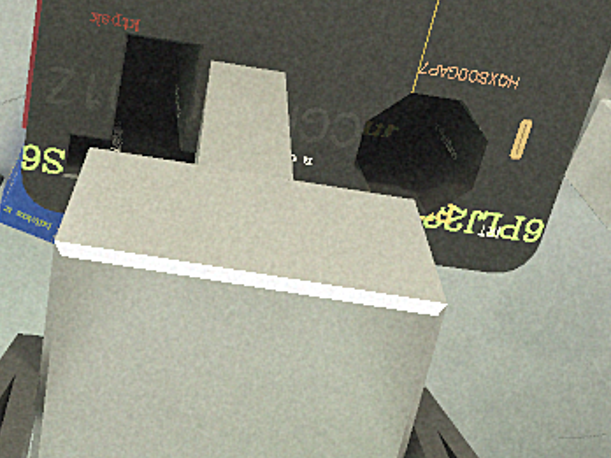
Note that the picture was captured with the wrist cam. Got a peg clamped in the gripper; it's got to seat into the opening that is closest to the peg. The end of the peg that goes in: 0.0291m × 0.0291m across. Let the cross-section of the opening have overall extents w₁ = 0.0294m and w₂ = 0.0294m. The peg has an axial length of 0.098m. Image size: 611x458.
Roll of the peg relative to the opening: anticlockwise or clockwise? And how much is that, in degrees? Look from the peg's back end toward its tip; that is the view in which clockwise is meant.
2° anticlockwise
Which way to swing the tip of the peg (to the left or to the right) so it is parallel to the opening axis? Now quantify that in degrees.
5° left
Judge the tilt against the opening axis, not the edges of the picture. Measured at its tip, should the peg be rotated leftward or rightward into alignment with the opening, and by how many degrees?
Leftward, 5°
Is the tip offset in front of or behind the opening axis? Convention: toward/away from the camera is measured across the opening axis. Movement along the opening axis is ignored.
behind
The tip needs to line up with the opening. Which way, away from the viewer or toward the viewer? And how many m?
0.0035 m toward
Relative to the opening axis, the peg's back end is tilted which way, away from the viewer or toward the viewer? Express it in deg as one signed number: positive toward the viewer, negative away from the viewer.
4
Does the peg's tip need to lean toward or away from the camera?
It needs to lean toward the camera.
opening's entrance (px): (151, 115)
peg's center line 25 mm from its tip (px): (232, 191)
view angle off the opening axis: 21°
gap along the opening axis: 0.0099 m
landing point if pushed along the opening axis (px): (230, 121)
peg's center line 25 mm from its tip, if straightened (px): (247, 198)
